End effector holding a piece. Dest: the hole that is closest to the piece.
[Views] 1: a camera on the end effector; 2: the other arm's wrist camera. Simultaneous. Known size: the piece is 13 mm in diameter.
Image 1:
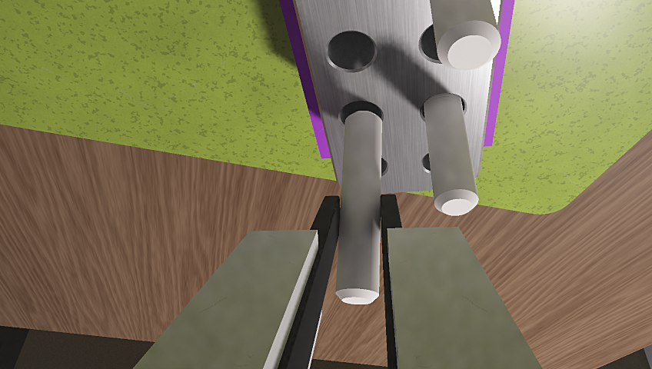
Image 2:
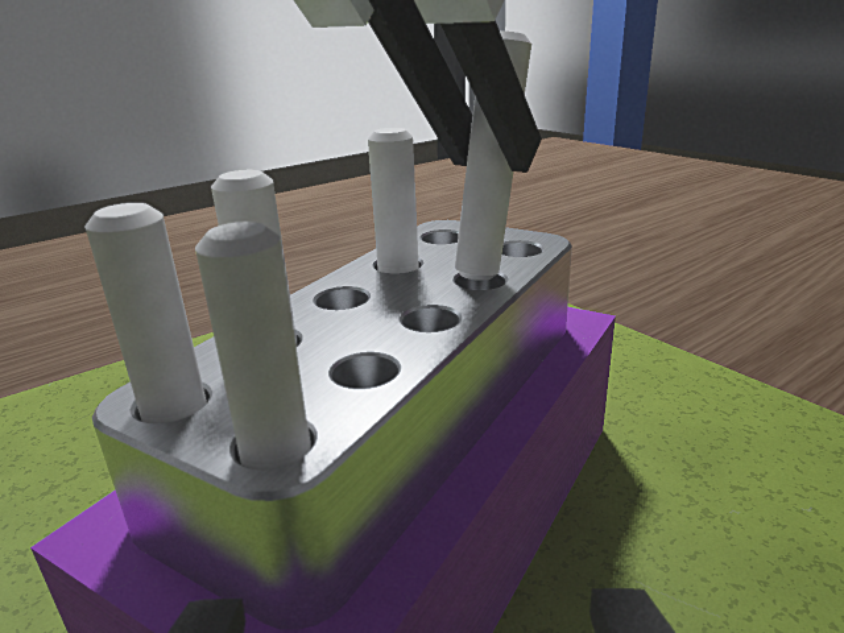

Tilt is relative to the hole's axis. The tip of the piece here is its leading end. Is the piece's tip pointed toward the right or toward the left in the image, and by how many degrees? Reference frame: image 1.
Toward the right, 2°
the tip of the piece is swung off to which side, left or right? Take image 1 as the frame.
right
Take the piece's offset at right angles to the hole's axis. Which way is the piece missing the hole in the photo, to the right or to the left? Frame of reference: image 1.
It's missing it to the right.
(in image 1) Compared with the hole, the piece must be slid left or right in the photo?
Left
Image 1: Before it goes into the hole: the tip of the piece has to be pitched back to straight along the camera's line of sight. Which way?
Away from the lens
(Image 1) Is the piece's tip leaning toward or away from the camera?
It's leaning toward the camera.
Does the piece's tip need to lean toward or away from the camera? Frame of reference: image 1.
It needs to lean away from the camera.
